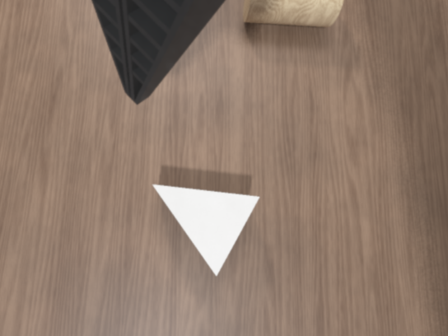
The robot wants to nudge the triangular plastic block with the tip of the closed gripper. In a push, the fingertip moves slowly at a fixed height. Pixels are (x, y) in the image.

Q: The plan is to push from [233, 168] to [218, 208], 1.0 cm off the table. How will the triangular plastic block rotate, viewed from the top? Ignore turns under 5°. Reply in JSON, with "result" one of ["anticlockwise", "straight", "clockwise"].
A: {"result": "clockwise"}
